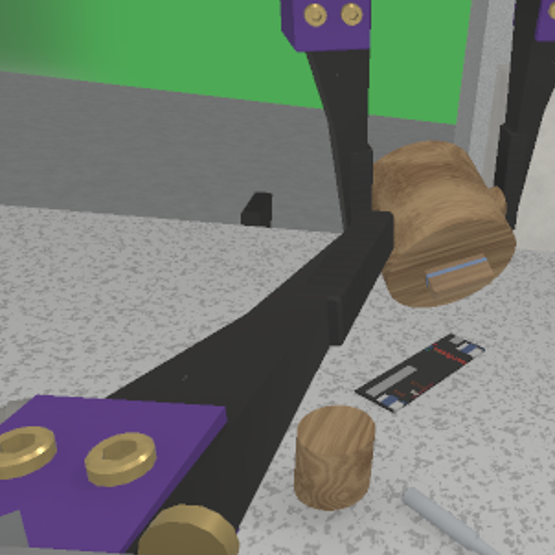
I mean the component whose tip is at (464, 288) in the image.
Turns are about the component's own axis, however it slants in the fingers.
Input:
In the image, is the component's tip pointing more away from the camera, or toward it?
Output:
Toward

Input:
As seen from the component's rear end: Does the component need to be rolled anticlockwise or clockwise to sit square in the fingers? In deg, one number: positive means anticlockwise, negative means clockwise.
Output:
8
